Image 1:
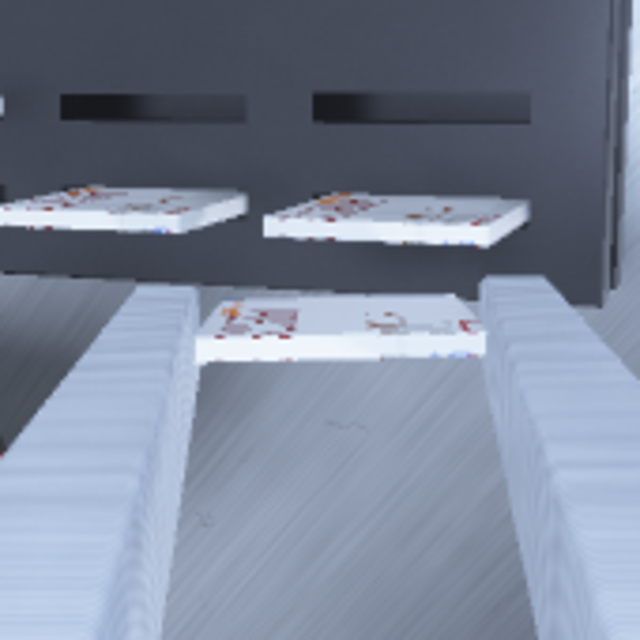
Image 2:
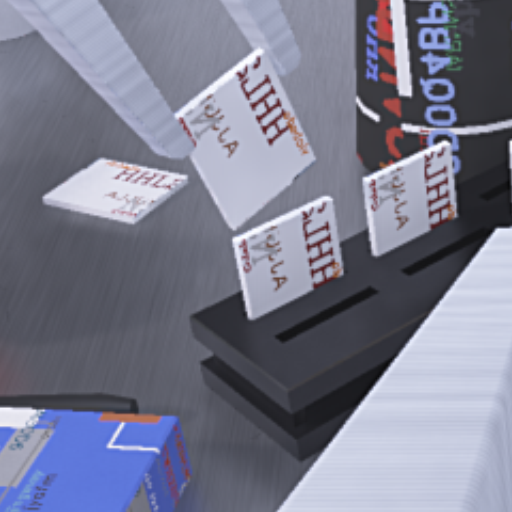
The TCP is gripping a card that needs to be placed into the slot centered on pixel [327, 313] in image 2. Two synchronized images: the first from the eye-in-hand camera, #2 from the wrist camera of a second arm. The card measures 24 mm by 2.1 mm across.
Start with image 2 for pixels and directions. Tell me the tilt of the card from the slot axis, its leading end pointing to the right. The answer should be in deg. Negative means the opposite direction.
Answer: +13

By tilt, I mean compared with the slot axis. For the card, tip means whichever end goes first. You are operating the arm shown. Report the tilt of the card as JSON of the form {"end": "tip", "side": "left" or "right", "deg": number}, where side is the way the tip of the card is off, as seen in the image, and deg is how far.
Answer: {"end": "tip", "side": "right", "deg": 13}

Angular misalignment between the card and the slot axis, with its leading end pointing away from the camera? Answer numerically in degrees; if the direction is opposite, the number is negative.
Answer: +13

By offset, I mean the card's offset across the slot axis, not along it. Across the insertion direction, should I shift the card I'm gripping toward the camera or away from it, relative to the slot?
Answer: I should shift it toward the camera.

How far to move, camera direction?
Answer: 18.7 mm toward the camera.

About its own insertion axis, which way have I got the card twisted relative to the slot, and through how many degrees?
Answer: Counterclockwise, through 2 degrees.

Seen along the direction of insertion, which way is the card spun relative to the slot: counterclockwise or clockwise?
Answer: It's spun counterclockwise.
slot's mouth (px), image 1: [418, 108]
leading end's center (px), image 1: [337, 307]
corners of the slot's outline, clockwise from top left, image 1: [312, 93], [531, 93], [530, 124], [312, 123]
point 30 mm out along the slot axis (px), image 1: [341, 121]
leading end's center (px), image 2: [273, 194]
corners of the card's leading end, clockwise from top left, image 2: [229, 227], [311, 158], [317, 161], [235, 231]
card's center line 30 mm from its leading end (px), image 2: [221, 91]
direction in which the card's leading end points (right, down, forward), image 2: [0.20, 0.66, 0.72]
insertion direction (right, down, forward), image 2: [0.05, 0.85, 0.53]
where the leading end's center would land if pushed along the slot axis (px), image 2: [287, 273]
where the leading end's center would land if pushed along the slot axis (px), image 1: [389, 277]
